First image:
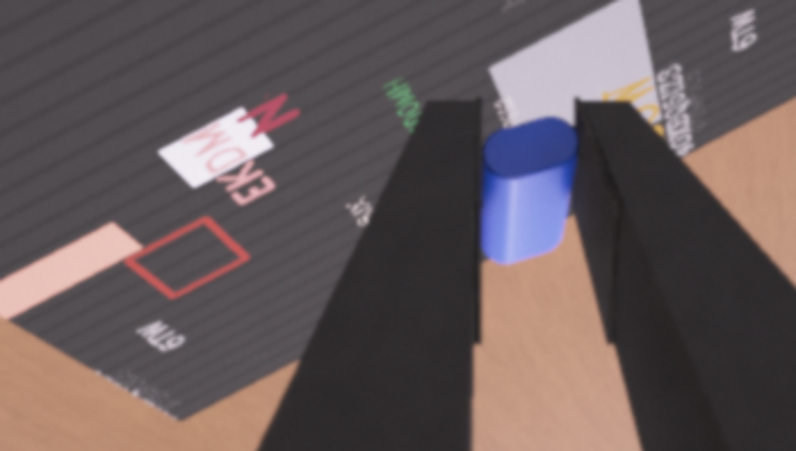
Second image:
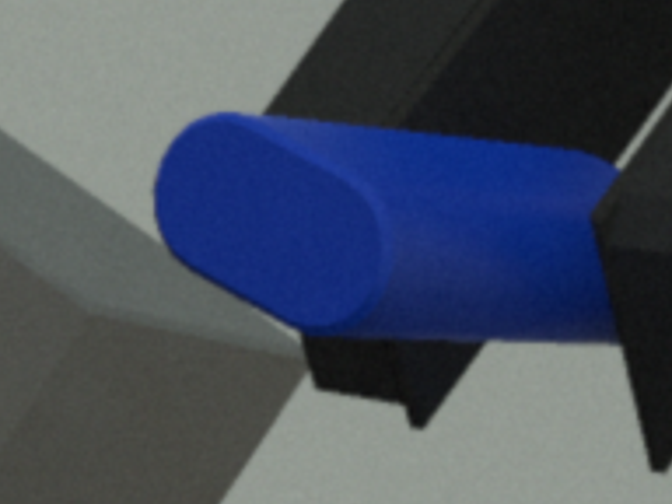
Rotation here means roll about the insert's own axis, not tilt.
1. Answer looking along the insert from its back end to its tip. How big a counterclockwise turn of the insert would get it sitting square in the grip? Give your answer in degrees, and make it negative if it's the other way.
-18
